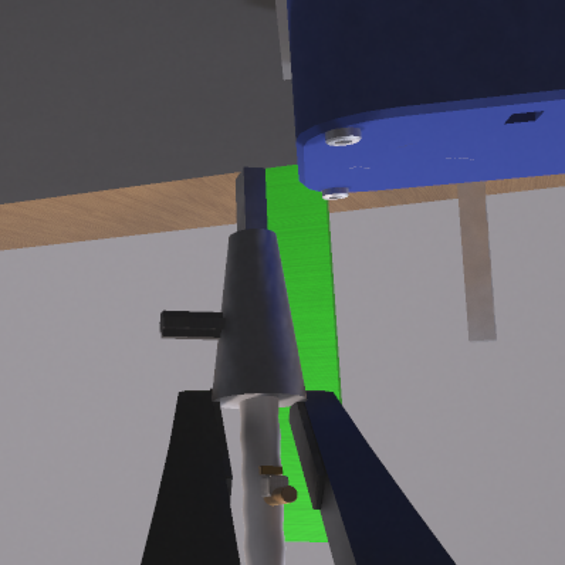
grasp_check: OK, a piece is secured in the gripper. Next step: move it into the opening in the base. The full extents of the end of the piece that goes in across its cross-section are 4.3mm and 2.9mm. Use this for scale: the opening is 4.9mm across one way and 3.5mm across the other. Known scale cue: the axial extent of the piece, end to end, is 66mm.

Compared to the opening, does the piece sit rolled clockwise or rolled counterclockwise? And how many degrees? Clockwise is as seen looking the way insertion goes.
19 deg clockwise
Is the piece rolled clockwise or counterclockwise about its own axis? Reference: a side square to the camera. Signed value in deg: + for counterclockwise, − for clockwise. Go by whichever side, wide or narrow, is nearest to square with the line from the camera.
-16
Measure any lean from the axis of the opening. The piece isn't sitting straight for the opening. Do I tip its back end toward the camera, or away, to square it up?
Away
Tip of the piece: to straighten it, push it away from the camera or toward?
Toward
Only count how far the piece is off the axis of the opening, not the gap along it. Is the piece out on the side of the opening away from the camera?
Yes
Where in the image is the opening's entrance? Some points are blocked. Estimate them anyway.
[523, 117]
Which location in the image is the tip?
[249, 173]
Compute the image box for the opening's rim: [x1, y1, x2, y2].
[503, 110, 545, 124]
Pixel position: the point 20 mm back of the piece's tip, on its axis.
[255, 319]
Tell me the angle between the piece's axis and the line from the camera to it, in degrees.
68
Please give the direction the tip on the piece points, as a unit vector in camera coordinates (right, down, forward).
[0.00, -0.97, 0.24]
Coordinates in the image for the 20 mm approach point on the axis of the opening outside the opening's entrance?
[537, 288]
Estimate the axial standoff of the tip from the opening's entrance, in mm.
1.6
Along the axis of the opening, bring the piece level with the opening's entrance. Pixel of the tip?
[249, 161]
